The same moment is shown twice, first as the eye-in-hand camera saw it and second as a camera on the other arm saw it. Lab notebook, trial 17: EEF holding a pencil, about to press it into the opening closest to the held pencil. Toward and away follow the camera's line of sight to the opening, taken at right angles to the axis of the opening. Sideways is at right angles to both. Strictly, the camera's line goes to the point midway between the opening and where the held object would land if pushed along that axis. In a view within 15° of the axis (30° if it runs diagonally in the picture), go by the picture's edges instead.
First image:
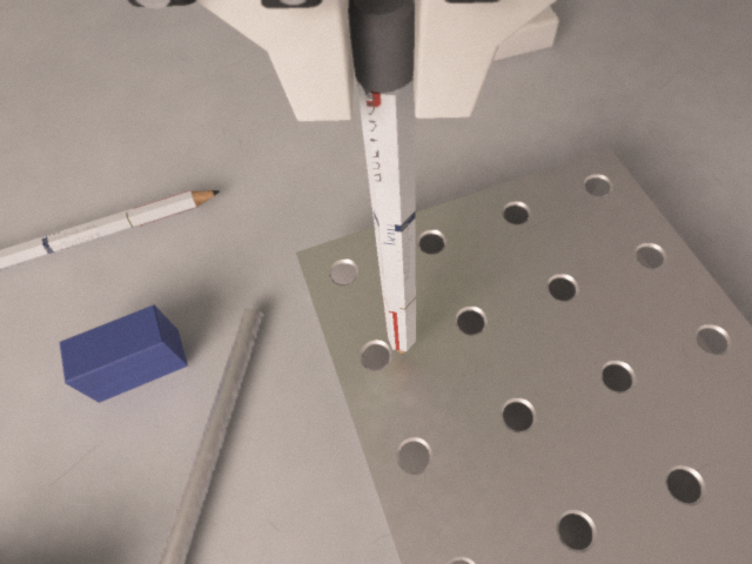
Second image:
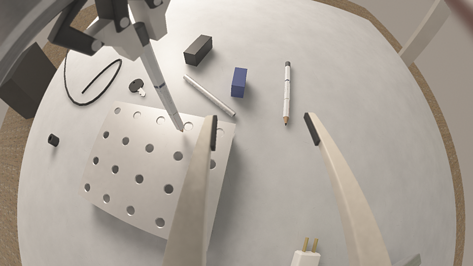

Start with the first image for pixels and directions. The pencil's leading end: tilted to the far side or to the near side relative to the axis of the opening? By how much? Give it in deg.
0 degrees
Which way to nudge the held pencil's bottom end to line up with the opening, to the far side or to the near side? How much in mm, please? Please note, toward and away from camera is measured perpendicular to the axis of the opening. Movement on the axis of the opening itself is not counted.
far side, 1.0 mm
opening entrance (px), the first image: [375, 355]
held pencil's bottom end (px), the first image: [402, 353]
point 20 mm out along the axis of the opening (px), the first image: [371, 331]
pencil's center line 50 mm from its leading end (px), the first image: [398, 280]
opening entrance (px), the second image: [188, 126]
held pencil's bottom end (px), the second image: [182, 131]
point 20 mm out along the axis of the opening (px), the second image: [184, 117]
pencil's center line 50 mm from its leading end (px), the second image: [169, 106]
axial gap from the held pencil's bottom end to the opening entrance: 1.7 mm
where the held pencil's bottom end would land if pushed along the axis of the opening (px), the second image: [183, 132]
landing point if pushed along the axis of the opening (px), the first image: [402, 355]
